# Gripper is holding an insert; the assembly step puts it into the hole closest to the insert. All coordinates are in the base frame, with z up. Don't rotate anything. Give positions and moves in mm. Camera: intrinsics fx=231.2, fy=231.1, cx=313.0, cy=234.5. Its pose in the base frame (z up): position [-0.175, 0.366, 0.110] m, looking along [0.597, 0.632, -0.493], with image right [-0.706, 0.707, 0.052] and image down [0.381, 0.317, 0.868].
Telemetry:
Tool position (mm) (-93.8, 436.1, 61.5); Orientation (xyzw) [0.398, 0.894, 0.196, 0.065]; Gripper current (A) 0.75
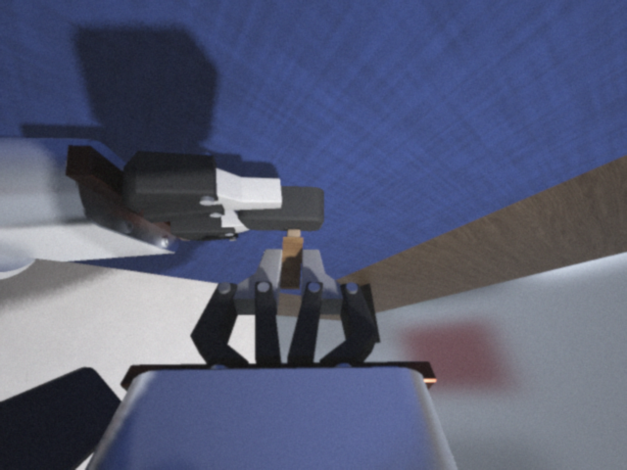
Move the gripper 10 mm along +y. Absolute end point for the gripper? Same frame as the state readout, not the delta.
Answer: (-93.8, 446.1, 61.5)
